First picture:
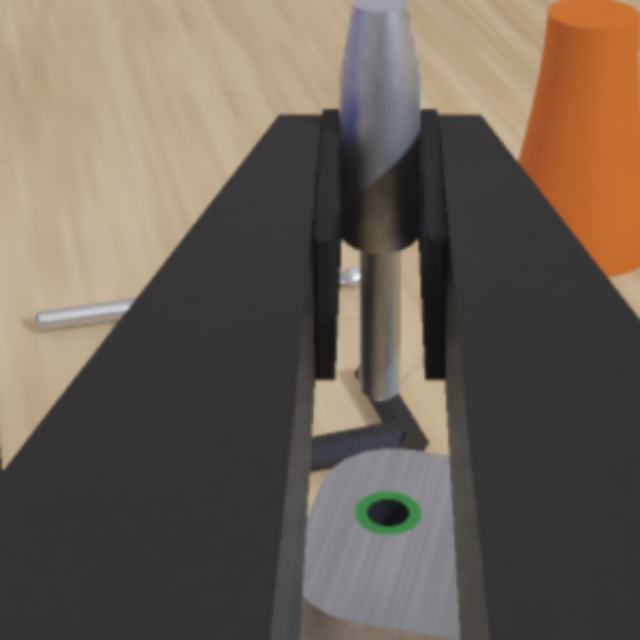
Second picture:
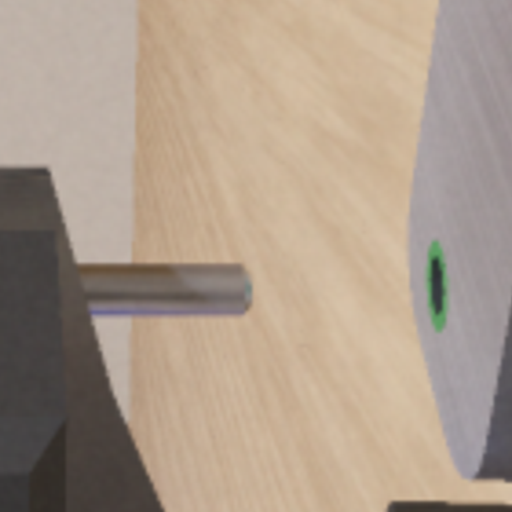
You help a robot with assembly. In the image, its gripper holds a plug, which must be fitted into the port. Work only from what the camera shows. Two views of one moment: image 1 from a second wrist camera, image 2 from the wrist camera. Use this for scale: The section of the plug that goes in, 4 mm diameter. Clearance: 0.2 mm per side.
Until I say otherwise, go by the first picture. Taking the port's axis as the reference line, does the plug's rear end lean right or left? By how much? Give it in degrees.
left, 1 degree
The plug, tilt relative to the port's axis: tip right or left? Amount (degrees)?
right, 1 degree
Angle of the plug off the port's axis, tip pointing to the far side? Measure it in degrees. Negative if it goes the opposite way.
1
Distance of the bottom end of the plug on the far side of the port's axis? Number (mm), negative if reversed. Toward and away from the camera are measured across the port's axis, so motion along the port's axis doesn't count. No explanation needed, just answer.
0.5
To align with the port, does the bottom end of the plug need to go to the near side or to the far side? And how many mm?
near side, 0.5 mm
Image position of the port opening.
(388, 512)
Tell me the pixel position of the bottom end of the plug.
(380, 392)
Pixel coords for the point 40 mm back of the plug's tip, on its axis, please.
(380, 16)
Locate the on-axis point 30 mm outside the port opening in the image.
(394, 255)
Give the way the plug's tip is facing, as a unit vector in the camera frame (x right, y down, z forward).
[0.00, 0.91, 0.41]
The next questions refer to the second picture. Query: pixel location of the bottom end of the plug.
(249, 289)
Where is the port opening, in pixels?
(437, 285)
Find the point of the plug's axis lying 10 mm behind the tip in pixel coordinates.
(120, 289)
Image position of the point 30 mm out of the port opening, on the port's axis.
(46, 274)
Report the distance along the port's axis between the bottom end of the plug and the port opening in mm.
14.3 mm
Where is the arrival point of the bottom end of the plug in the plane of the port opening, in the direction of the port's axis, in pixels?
(434, 294)
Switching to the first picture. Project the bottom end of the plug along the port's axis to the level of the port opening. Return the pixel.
(377, 509)
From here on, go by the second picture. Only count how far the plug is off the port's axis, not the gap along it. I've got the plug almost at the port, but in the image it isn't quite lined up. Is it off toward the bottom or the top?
bottom
